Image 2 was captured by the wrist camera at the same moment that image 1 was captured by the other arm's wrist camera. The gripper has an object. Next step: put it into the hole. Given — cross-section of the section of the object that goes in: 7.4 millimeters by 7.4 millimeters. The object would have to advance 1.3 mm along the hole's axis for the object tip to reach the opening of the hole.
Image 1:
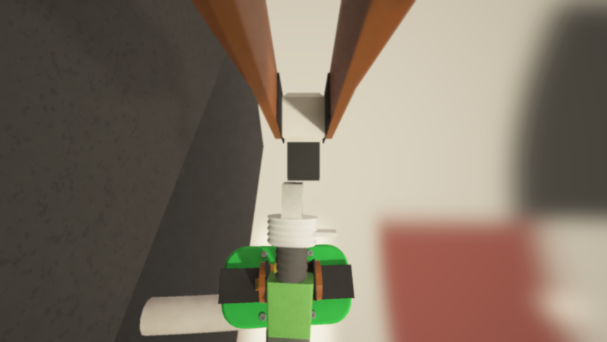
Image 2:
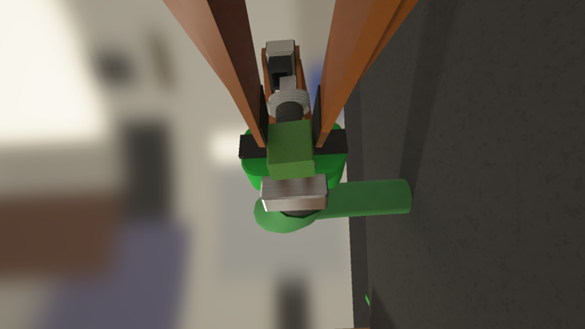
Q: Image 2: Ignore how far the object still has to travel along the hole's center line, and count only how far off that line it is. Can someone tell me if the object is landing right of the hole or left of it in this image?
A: It's landing right of it.

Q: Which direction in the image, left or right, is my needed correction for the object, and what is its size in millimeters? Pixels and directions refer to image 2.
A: Left, 4 mm

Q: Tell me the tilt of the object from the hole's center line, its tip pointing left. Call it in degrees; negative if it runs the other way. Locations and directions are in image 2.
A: 1
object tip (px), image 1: [293, 182]
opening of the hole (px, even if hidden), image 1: [303, 179]
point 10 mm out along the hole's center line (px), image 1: [303, 205]
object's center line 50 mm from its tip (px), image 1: [290, 312]
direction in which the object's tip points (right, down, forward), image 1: [0.03, -1.00, -0.07]
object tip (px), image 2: [288, 82]
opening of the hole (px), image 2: [280, 79]
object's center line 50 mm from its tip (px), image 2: [291, 155]
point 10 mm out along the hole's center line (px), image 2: [279, 91]
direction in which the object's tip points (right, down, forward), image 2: [-0.03, -0.75, 0.66]
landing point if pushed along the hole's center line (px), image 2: [288, 81]
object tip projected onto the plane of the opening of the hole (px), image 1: [293, 179]
